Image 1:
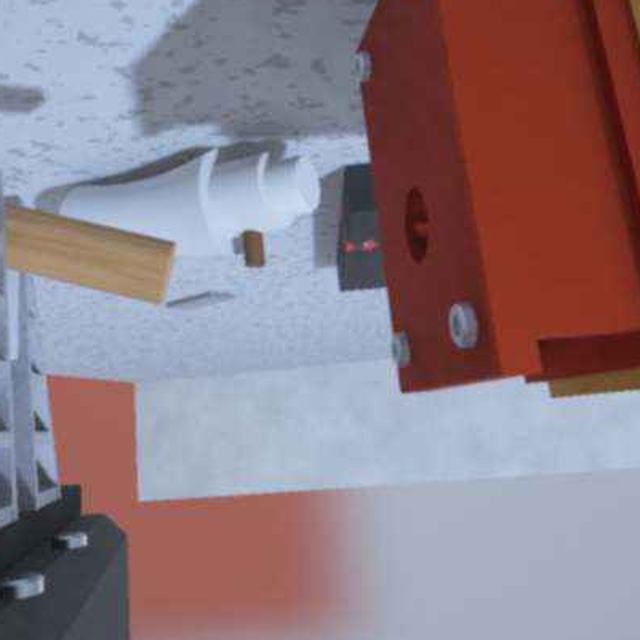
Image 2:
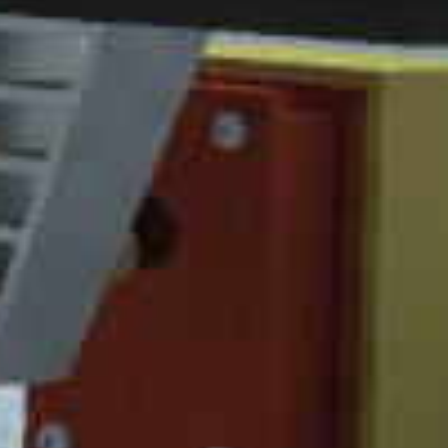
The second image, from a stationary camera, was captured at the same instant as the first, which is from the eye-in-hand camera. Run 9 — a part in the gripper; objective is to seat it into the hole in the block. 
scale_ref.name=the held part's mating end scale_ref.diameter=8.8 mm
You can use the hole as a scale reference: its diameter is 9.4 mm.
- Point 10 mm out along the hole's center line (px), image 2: (101, 235)
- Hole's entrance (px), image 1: (416, 225)
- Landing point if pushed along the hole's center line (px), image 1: (388, 259)
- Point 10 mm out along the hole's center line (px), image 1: (336, 229)
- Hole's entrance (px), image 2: (145, 232)
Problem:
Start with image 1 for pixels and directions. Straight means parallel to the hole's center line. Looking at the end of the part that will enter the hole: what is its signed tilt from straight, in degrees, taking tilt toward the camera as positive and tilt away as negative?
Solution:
5°
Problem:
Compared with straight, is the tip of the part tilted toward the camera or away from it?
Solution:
The tip is tilted 5° toward the camera.
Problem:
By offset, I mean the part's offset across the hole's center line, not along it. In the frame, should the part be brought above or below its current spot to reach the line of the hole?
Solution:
Above
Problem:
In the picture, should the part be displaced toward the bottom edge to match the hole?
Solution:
No
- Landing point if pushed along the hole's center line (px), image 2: (243, 233)
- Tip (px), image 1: (168, 273)
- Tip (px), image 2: (105, 243)
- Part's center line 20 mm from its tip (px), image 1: (26, 239)
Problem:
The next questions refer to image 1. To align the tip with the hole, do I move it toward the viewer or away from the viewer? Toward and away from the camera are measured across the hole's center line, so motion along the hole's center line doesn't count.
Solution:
Toward
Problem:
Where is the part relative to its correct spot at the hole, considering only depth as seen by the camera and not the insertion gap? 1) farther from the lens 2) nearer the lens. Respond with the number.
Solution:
1
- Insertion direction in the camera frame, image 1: [0.99, -0.05, 0.11]
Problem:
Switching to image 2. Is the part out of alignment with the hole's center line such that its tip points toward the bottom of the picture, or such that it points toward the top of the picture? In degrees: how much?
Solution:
Up, 17°
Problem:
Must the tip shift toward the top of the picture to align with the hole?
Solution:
Yes
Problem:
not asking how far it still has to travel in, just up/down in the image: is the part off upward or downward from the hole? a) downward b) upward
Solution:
a
